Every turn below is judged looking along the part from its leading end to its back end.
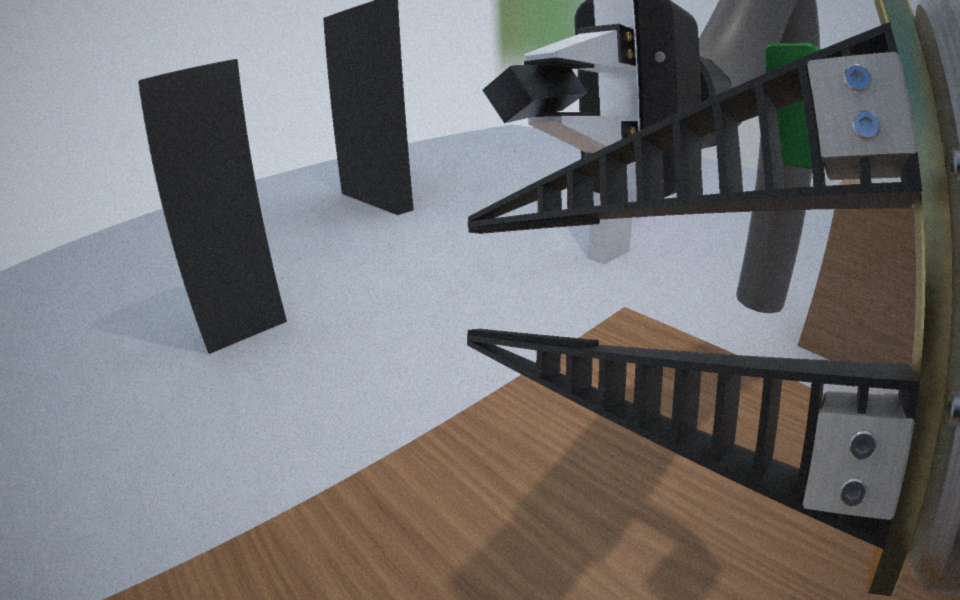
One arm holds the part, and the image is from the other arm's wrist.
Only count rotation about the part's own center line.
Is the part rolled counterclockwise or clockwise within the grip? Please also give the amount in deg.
Counterclockwise, 31 deg

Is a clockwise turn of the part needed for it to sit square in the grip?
Yes
